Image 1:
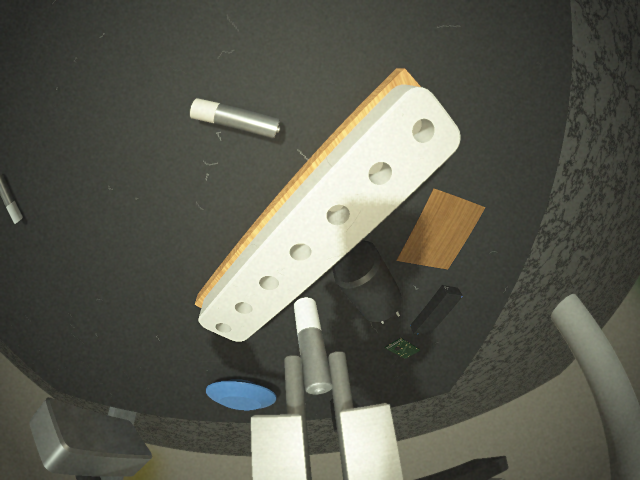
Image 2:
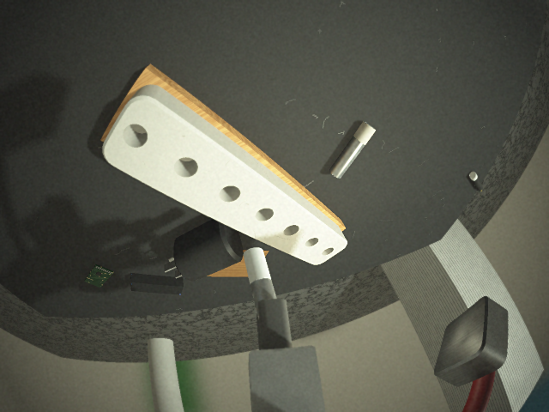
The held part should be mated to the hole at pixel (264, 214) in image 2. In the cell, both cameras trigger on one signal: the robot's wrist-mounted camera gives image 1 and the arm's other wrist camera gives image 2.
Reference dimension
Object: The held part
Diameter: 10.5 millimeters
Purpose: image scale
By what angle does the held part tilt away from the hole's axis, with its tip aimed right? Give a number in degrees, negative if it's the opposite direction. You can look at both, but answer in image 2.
1

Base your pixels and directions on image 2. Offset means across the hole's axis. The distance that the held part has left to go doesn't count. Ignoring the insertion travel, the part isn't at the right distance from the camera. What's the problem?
It's too close to the camera.

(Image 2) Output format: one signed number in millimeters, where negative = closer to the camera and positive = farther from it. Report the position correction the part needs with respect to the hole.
2.7
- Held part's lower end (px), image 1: (304, 304)
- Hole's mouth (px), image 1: (300, 252)
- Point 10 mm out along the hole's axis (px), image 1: (301, 264)
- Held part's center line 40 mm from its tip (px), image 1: (317, 380)
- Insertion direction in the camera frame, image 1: [-0.08, -0.56, 0.82]
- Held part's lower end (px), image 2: (253, 252)
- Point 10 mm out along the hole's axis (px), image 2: (268, 227)
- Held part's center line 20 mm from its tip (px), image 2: (262, 287)
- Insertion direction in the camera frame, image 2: [-0.26, -0.69, 0.68]
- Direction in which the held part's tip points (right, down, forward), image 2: [-0.25, -0.73, 0.63]
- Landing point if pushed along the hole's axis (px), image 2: (244, 217)
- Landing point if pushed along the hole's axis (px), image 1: (302, 270)
